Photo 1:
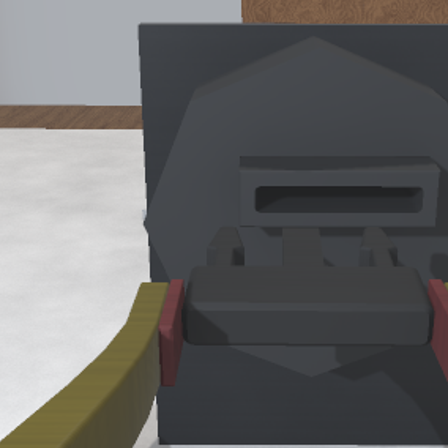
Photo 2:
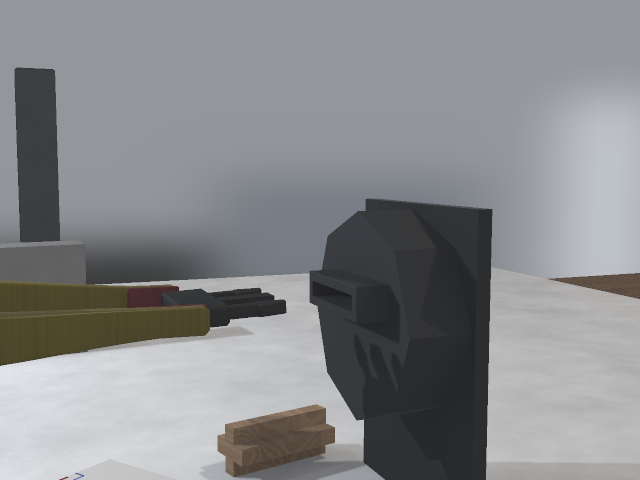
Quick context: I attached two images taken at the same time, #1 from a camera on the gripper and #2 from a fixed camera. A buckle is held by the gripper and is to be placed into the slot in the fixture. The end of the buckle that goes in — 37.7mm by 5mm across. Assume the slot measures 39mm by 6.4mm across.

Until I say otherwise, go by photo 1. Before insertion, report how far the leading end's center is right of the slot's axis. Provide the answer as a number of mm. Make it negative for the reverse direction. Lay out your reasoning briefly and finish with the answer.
Leading end at (300, 238), slot at (338, 199)
Gap along the axis ≈ 21.3 mm
Pushed straight in, it lands at (296, 207)
Its miss has a component of 43.0 px left
Scale that way ≈ 4.32 px/mm
Offset = 43.0 / 4.32 = 10.0 mm
Final answer: -10.0
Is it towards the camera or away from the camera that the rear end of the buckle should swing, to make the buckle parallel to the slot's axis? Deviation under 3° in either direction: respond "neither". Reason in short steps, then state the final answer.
Leading end at (300, 238)
30 mm back along its center line: (305, 300)
If it were straight, that would be at (307, 295)
The difference has a component of 5.1 px away from the camera
At about 5.24 px/mm, that's 5.1 / 5.24 = 1.0 mm
Its rear end leans asin(1.0 / 30) = 2° that way, so its leading end points towards the camera
Final answer: neither
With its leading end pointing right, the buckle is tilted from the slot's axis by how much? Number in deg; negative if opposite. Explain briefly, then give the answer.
Leading end at (300, 238)
30 mm back along its center line: (305, 300)
If it were straight, that would be at (307, 295)
The difference has a component of 3.0 px left
At about 5.71 px/mm, that's 3.0 / 5.71 = 0.5 mm
Its rear end leans asin(0.5 / 30) = 1° that way, so its leading end points right
Final answer: 1
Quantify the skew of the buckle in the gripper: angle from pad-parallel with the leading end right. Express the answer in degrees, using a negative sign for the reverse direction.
1
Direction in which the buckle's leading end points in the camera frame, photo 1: [0.02, -0.39, 0.92]
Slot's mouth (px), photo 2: (330, 295)
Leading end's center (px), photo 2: (271, 299)
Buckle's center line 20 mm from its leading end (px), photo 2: (222, 305)
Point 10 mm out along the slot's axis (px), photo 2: (307, 297)
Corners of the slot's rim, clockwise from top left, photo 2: (312, 280), (351, 295), (351, 312), (312, 295)
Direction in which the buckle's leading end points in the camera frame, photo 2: [0.92, -0.07, 0.37]
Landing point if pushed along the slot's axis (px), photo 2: (321, 296)
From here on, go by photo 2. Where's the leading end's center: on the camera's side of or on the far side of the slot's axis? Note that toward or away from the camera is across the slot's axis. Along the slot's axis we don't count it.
Far side
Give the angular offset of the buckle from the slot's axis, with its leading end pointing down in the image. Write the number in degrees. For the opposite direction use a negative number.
-2
